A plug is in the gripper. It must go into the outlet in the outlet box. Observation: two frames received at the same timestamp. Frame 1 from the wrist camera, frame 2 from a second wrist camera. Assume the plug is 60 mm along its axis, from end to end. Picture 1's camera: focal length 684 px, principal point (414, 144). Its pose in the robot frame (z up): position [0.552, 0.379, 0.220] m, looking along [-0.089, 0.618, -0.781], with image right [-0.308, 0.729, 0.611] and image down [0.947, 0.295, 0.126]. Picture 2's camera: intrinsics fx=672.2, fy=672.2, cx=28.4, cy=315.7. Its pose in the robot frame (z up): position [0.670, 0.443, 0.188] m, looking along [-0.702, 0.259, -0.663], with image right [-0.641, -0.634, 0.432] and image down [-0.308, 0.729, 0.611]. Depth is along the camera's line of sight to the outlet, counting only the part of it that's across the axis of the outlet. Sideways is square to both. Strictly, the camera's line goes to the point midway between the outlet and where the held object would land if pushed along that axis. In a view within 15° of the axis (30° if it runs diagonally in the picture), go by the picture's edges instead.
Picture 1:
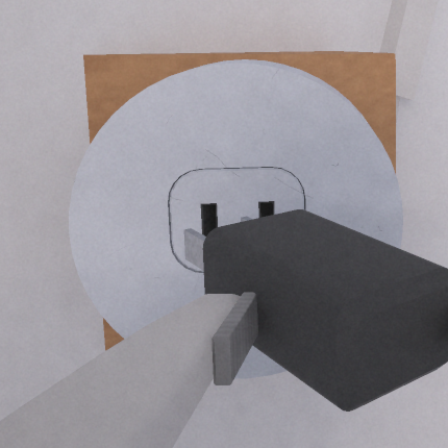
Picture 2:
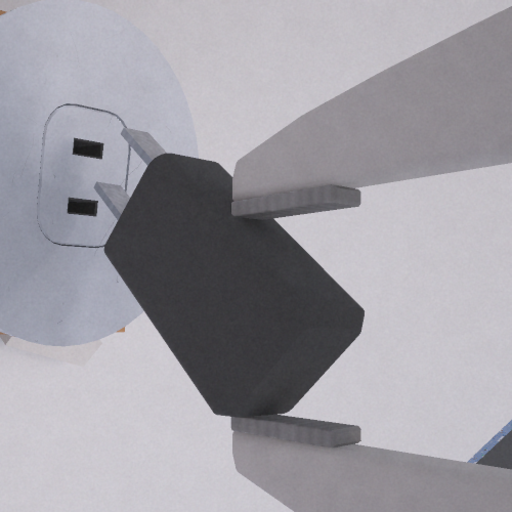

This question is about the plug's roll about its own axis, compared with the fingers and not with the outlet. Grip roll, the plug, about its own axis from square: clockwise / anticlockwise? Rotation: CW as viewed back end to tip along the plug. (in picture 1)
Clockwise
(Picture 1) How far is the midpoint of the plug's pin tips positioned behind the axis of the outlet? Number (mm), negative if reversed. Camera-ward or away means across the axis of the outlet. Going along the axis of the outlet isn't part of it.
1.7
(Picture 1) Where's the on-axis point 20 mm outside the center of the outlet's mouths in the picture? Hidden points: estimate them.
(228, 246)
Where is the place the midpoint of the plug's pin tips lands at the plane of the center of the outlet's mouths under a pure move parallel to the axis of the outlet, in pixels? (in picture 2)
(86, 161)
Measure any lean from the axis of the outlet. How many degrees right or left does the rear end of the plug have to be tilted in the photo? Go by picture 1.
33° left.
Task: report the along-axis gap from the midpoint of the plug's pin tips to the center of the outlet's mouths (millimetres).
11.4
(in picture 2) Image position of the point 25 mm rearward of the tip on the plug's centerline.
(180, 233)
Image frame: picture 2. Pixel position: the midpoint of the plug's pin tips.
(119, 159)
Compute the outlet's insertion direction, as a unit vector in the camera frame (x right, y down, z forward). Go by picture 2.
[-0.54, -0.15, 0.83]
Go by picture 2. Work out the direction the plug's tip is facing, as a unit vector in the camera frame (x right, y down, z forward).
[-0.35, -0.68, 0.64]
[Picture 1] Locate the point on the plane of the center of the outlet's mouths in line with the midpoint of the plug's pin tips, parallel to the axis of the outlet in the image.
(222, 222)
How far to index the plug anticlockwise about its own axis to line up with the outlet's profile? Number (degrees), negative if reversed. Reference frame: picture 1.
0
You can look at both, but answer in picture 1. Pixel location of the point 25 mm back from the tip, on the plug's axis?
(280, 271)
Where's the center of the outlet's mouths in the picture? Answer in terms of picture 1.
(238, 220)
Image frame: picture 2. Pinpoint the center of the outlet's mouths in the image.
(85, 178)
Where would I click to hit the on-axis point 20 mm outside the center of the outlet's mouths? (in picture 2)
(147, 176)
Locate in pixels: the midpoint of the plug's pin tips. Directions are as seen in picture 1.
(216, 236)
